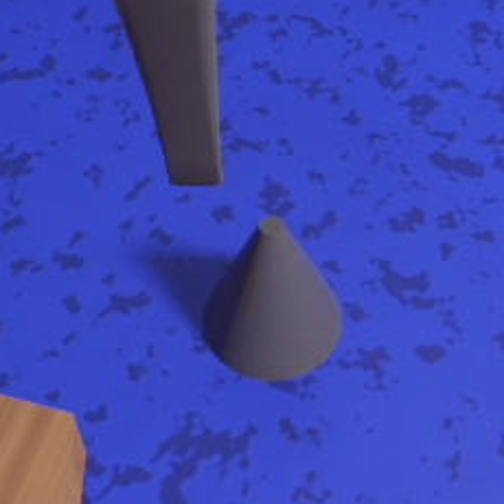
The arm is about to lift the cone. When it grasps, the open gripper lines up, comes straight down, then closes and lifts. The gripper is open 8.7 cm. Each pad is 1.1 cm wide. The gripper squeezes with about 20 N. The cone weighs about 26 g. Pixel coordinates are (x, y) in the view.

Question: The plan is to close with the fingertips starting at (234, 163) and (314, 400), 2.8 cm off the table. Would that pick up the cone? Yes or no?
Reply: Yes
